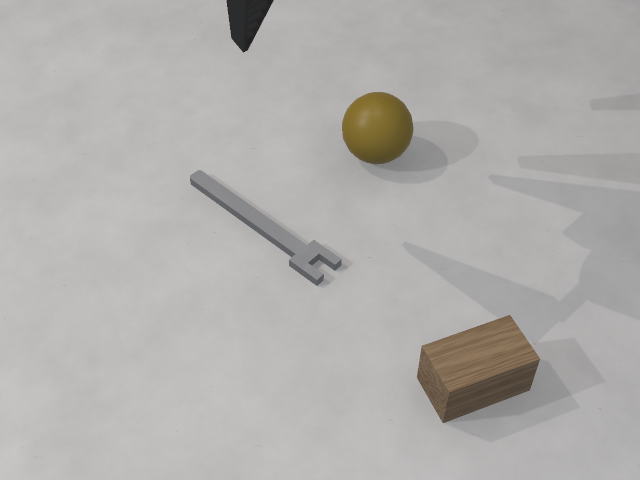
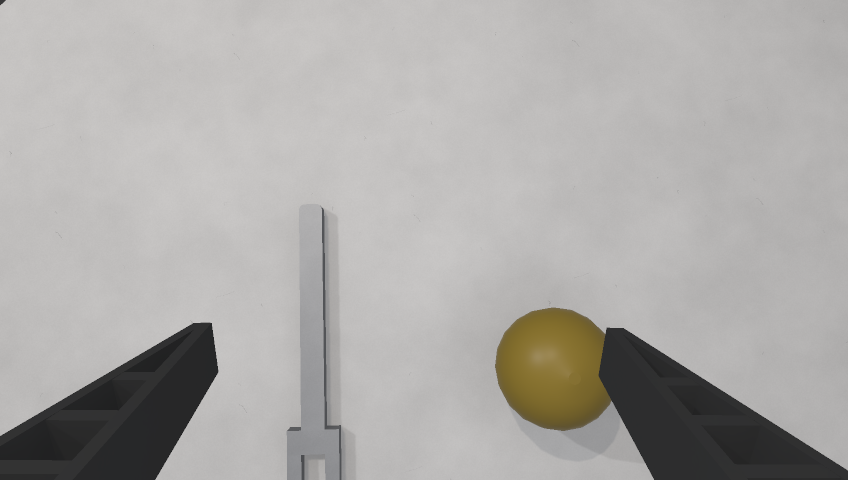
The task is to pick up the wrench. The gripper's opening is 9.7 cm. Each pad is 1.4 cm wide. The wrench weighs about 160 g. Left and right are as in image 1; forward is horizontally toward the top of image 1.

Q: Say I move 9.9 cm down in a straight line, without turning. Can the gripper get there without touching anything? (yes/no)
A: yes
